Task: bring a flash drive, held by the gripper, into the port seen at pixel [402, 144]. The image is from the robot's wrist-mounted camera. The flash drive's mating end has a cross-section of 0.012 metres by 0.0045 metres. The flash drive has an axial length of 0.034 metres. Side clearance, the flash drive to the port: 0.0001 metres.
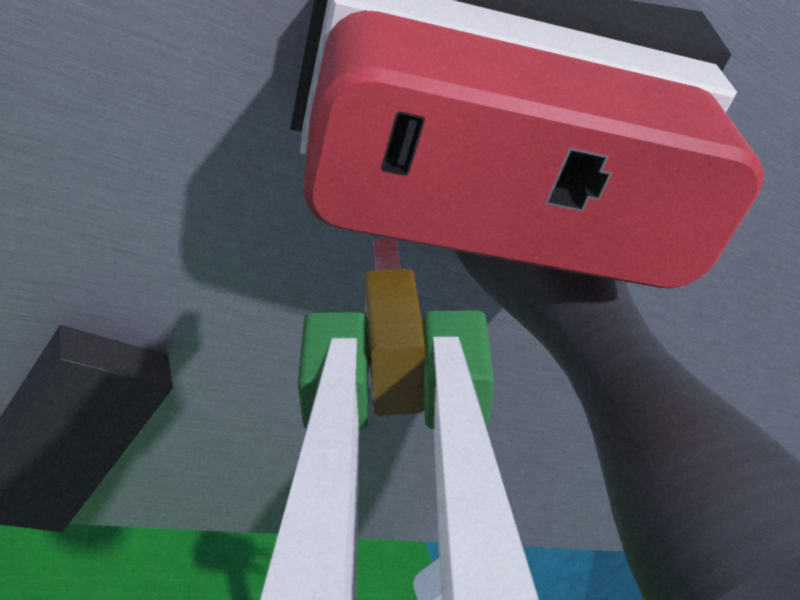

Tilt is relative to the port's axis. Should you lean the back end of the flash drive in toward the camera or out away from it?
away
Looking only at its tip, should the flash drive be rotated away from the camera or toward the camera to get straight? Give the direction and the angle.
Toward the camera, 5°
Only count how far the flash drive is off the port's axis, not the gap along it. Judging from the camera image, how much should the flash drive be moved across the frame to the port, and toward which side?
4.6 mm toward the right
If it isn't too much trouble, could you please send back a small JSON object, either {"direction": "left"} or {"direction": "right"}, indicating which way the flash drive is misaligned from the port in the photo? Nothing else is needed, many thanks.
{"direction": "left"}
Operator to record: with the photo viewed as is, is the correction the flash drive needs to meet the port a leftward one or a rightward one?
Rightward
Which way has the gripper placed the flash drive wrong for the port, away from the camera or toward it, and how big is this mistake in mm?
Away from the camera, 18.4 mm.
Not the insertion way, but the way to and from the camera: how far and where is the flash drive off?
18.4 mm too far from the camera
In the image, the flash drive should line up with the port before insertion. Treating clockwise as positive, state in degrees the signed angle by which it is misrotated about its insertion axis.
-15°
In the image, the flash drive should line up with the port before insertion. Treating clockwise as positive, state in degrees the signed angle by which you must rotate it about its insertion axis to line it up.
+15°
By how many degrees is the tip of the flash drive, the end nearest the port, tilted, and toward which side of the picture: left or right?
3° to the left
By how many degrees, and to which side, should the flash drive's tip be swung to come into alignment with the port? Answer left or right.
3 degrees, right
